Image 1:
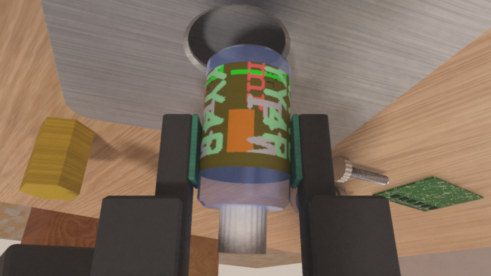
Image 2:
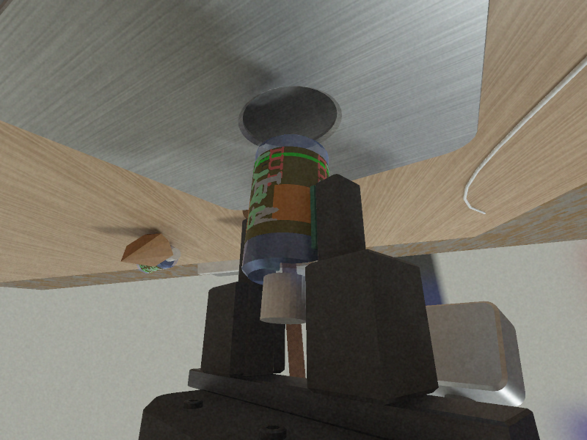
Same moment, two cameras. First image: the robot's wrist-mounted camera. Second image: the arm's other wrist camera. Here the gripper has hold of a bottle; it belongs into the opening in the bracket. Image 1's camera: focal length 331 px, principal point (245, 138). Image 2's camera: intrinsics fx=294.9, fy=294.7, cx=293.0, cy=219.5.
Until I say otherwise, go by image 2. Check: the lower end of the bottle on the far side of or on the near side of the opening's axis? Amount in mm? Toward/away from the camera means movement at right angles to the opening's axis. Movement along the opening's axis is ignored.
5 mm to the far side

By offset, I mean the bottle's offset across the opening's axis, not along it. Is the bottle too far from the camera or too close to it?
Too far from the camera, by 5 mm.

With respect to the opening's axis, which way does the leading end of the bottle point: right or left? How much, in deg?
6° right

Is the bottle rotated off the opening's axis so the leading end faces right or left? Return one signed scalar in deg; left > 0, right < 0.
-6

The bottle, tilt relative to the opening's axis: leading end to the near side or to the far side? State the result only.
Far side
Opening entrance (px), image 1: (236, 48)
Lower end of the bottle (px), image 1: (248, 63)
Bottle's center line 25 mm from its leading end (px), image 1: (246, 137)
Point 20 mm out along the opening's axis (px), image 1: (236, 95)
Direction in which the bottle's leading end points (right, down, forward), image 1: [0.04, -0.96, 0.29]
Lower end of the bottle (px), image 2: (292, 155)
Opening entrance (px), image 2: (290, 123)
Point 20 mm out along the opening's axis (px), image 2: (294, 173)
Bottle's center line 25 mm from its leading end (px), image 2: (289, 216)
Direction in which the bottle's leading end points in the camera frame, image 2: [0.04, -0.89, 0.45]
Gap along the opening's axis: 10 mm
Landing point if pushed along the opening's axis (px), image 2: (290, 132)
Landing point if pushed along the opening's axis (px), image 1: (248, 40)

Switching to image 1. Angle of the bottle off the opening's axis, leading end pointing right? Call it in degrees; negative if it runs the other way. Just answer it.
2

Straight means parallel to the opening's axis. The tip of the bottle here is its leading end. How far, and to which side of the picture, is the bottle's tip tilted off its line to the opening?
2° to the right

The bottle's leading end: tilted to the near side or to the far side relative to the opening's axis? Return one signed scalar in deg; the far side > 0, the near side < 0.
-11

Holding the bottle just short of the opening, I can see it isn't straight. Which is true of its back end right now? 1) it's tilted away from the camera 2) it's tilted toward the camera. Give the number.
1
